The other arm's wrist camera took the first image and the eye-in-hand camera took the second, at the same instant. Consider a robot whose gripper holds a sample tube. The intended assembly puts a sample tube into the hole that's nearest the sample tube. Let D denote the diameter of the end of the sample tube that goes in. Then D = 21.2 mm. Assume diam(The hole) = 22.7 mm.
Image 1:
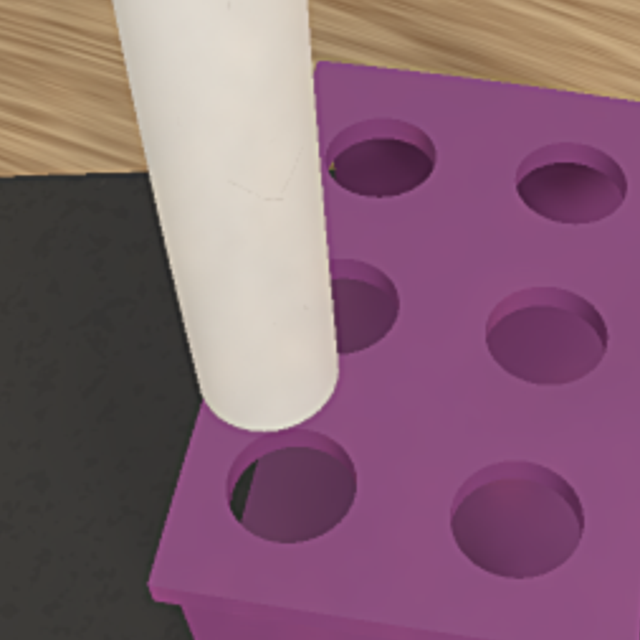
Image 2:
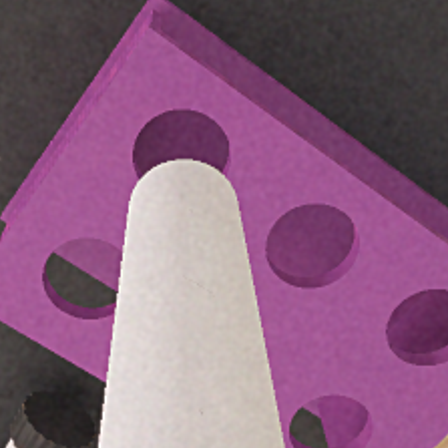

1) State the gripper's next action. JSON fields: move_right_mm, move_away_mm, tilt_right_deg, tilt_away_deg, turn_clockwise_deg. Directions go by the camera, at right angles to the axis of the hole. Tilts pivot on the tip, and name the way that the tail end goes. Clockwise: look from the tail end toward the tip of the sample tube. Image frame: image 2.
{"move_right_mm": 0.0, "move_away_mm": 0.5, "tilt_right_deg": 0, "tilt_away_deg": 0, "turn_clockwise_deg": 0}
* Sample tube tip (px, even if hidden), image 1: [269, 375]
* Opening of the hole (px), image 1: [291, 484]
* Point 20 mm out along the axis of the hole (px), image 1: [279, 420]
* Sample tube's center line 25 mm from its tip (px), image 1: [251, 269]
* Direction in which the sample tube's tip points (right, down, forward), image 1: [-0.07, 0.49, 0.87]
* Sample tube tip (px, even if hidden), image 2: [183, 209]
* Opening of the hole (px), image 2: [181, 157]
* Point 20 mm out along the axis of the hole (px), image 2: [182, 188]
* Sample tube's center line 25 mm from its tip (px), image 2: [185, 266]
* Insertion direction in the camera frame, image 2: [0.00, -0.42, 0.91]
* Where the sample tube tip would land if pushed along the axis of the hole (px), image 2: [181, 155]
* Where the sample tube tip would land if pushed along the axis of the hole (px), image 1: [288, 485]
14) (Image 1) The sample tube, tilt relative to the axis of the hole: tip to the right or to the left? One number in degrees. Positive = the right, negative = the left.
0
